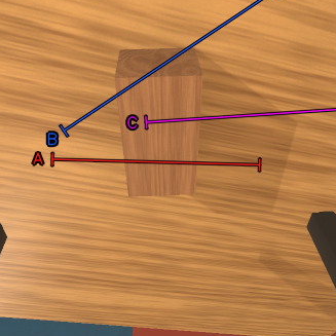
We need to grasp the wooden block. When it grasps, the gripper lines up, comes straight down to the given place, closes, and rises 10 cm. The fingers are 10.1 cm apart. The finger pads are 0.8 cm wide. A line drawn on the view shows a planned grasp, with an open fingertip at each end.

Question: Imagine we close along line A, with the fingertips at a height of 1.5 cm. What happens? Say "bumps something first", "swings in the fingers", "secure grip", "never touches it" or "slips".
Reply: secure grip
